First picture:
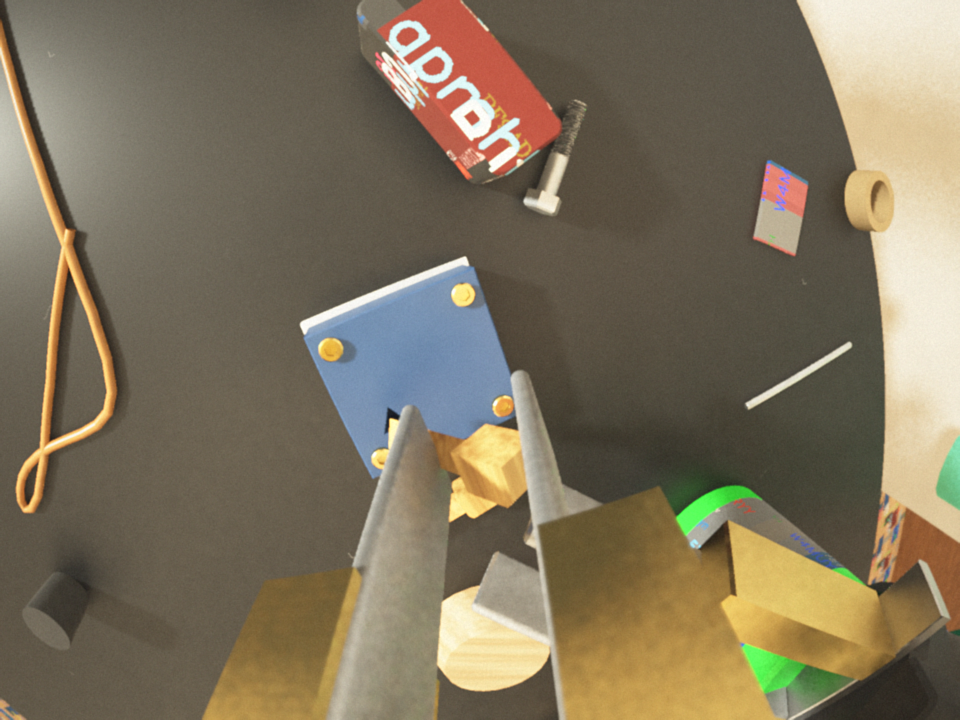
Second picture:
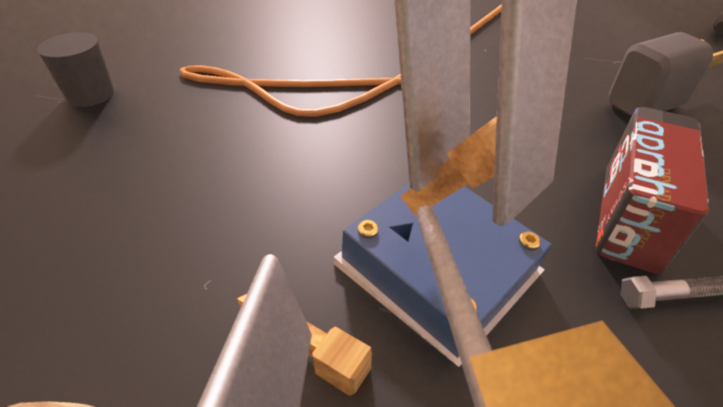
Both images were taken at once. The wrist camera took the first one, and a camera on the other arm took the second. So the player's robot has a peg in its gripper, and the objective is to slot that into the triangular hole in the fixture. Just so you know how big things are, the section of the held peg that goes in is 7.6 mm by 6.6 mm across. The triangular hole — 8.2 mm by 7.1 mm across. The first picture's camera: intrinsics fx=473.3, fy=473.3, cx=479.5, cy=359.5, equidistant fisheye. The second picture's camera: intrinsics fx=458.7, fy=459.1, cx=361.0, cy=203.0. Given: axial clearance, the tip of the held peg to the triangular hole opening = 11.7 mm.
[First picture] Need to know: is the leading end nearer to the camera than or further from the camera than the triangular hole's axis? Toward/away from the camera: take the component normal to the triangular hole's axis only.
Nearer
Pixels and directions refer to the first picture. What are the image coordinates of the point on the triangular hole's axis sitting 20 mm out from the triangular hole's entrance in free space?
(403, 453)
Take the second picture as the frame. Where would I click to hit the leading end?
(412, 202)
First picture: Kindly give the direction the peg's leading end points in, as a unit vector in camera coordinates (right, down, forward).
[-0.67, -0.05, 0.74]
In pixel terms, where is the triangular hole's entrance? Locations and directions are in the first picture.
(394, 421)
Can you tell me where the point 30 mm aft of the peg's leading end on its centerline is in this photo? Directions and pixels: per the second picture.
(472, 161)
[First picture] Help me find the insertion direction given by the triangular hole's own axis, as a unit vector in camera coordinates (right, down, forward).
[-0.27, -0.25, 0.93]
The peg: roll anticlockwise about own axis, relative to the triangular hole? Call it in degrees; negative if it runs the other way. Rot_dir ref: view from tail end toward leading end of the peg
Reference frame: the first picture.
0
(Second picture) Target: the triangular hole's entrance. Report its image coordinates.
(403, 230)
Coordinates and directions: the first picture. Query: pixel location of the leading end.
(396, 433)
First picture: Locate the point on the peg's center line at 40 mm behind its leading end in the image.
(512, 469)
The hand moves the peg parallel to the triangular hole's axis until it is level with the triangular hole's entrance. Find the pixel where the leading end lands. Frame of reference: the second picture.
(407, 227)
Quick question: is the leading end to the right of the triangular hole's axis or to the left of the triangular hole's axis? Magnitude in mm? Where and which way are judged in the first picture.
0 mm
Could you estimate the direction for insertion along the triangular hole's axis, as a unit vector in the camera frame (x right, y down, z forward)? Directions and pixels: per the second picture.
[-0.06, 0.68, 0.73]
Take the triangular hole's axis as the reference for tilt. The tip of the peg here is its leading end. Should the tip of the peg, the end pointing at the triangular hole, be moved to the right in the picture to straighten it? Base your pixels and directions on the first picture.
Yes
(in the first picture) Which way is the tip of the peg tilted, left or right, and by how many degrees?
Left, 28 degrees
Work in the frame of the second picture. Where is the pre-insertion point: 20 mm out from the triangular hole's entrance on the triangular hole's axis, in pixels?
(412, 185)
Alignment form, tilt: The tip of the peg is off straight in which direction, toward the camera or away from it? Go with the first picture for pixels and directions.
The tip is off straight by 4° away from the camera.
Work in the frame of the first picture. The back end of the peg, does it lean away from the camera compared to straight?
No
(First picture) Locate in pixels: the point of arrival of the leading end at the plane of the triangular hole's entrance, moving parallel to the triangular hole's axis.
(392, 416)
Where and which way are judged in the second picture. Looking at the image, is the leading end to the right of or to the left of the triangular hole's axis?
Right
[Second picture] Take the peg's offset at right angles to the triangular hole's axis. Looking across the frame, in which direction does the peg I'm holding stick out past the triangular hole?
To the right.
